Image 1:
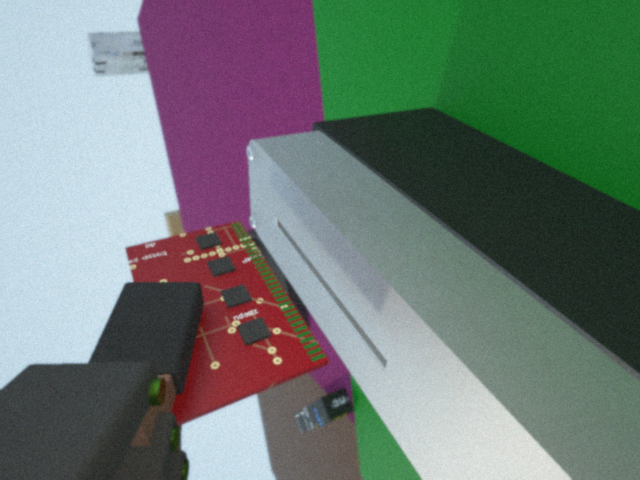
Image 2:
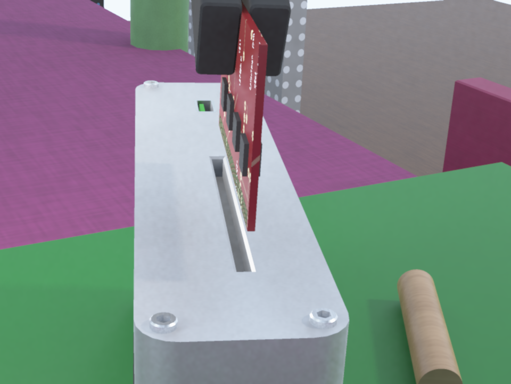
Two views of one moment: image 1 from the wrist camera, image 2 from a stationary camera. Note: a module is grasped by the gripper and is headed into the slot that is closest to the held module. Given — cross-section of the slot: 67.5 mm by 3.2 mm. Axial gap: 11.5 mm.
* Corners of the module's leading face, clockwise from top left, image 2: [219, 126], [224, 127], [254, 229], [246, 229]
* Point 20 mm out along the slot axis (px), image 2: [231, 128]
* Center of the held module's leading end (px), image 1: [276, 279]
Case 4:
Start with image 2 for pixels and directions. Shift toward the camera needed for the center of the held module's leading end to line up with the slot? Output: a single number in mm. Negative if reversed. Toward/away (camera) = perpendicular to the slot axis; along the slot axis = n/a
-5.9
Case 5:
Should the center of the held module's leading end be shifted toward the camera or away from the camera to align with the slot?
Away
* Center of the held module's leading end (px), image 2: [234, 170]
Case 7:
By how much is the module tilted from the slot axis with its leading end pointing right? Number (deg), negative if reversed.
-1
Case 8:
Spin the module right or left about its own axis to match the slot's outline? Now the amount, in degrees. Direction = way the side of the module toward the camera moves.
0 degrees
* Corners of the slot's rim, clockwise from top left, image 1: [275, 218], [385, 361], [383, 369], [275, 225]
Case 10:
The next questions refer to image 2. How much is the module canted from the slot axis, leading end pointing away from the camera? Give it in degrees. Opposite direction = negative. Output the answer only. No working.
0
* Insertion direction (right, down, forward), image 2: [-0.04, 0.92, 0.39]
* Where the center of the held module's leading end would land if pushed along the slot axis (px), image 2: [232, 215]
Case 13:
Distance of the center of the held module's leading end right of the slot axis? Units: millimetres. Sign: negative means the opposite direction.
0.9
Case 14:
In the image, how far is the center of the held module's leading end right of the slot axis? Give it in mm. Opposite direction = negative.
0.9
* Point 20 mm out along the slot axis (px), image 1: [256, 299]
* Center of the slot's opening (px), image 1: [319, 280]
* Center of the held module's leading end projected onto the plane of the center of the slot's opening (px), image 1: [310, 269]
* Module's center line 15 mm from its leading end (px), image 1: [227, 294]
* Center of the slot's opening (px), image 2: [228, 205]
